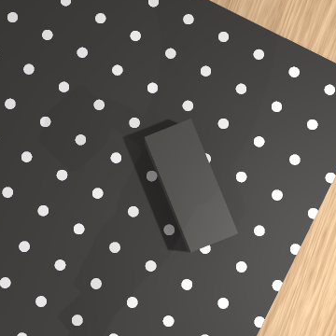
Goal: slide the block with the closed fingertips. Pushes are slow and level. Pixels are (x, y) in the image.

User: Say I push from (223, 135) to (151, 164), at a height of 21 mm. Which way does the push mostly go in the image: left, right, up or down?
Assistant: left

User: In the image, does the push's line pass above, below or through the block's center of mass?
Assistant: Above it

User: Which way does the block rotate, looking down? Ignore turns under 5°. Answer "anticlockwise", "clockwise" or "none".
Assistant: anticlockwise
